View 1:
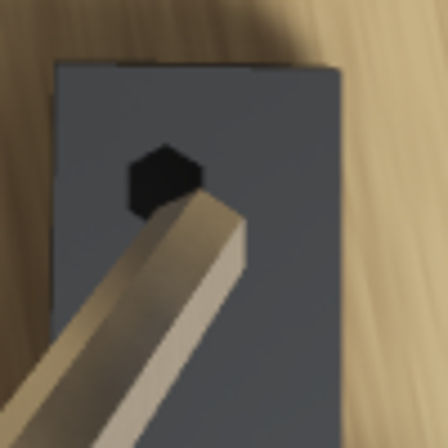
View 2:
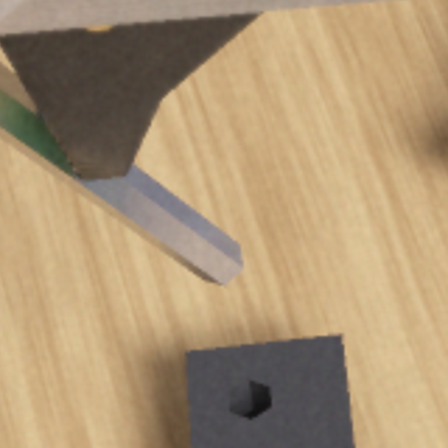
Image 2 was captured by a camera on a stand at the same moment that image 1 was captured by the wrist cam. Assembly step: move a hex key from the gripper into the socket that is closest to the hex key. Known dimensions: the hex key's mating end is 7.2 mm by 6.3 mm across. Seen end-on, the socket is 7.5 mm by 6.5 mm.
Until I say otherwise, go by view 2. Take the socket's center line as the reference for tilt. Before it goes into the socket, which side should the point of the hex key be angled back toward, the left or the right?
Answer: It should be angled back toward the left.
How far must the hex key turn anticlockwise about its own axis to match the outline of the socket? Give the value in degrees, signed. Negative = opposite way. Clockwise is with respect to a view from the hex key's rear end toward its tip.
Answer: 0.0
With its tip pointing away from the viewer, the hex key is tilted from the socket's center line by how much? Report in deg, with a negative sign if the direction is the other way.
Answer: 13.4
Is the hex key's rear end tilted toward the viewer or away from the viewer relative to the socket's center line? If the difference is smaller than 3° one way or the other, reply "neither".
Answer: toward
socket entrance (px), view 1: (165, 188)
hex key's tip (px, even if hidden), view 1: (201, 236)
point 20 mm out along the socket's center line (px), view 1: (185, 213)
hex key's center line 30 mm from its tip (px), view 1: (74, 420)
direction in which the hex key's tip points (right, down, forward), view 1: [0.31, -0.13, 0.94]
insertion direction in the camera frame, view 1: [-0.02, 0.12, 0.99]
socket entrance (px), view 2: (249, 399)
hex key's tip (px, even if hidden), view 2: (223, 263)
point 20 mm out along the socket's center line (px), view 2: (235, 325)
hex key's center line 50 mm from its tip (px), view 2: (48, 136)
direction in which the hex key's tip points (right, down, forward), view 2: [0.36, 0.24, 0.90]
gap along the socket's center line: 35.1 mm
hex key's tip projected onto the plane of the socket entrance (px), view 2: (249, 399)
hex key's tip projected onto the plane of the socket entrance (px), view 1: (164, 188)
